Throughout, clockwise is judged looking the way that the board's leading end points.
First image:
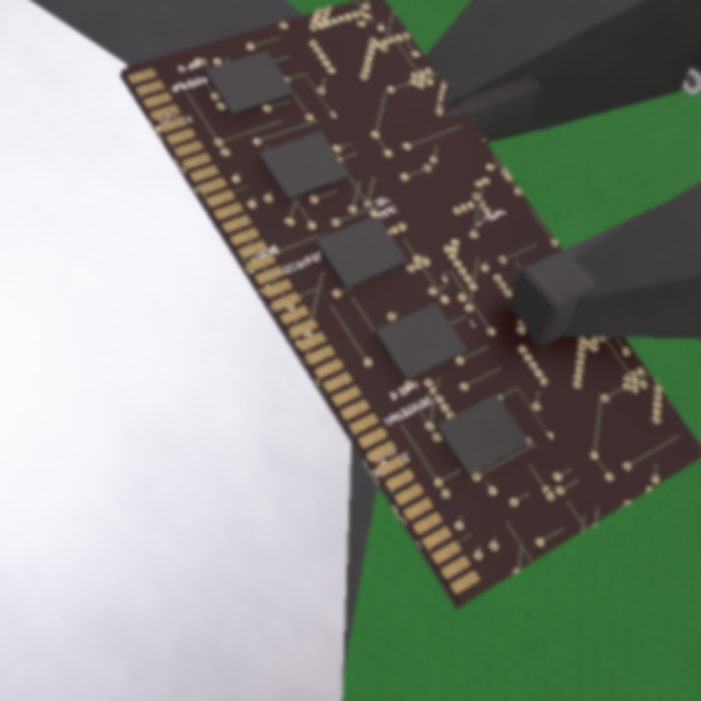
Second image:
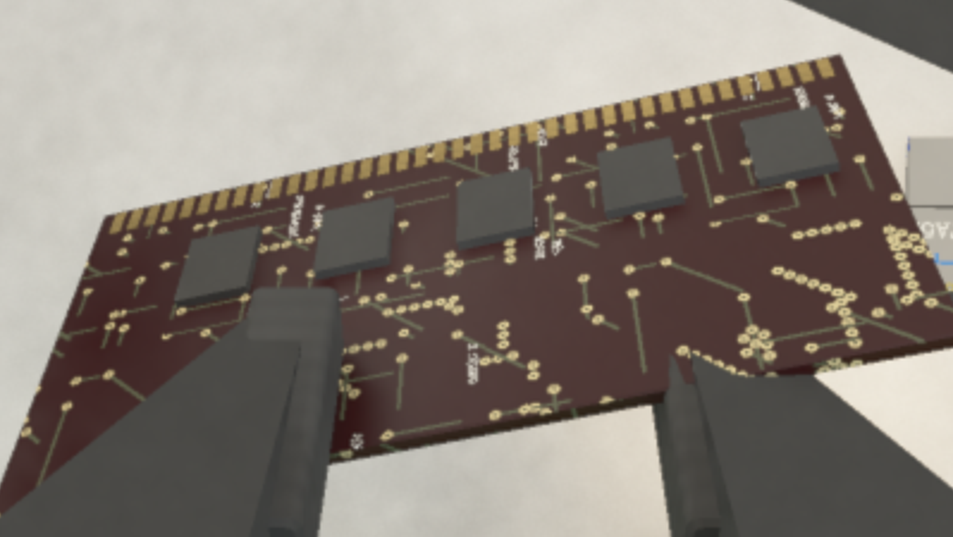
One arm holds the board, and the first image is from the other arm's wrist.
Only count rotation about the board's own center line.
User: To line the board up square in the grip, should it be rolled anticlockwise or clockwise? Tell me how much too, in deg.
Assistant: 14° clockwise

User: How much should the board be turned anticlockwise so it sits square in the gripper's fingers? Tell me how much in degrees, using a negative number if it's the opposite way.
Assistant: -14
